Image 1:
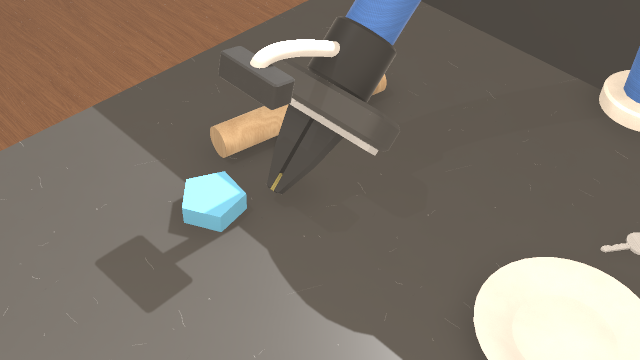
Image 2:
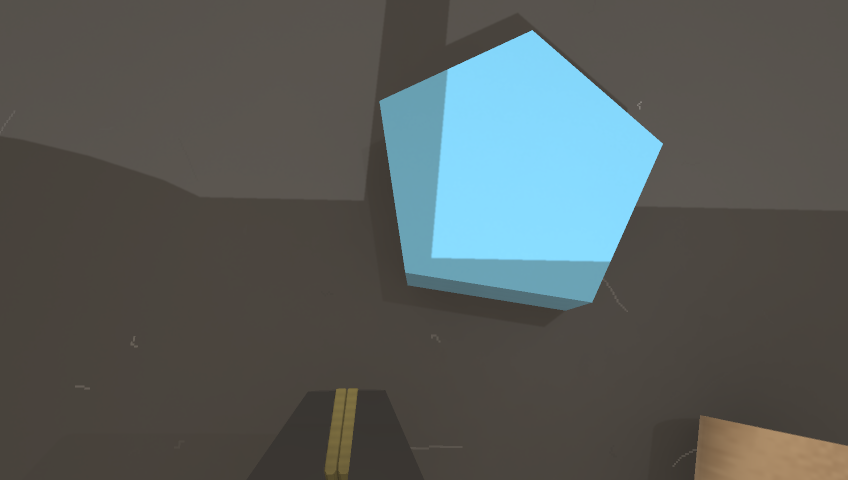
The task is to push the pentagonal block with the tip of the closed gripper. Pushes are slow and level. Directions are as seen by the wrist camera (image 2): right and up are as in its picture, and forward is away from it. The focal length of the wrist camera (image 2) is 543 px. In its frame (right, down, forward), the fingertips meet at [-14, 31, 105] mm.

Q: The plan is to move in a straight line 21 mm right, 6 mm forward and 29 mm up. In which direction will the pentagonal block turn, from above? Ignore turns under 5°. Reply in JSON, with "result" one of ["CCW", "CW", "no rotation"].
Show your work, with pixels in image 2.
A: The push goes from [349, 400] to [454, 250].
In image 2, it goes mostly up.
The center of mass is at [506, 180]. Projected to the push's height, it's at [509, 174].
The push's line passes through the center of mass.
Pushing up, through the center of mass, slides it with almost no turn.
Answer: {"result": "no rotation"}

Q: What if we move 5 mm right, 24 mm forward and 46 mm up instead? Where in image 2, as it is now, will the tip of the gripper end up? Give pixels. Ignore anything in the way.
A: [385, 176]

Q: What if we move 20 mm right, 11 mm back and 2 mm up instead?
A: [455, 409]

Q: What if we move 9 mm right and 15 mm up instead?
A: [395, 323]
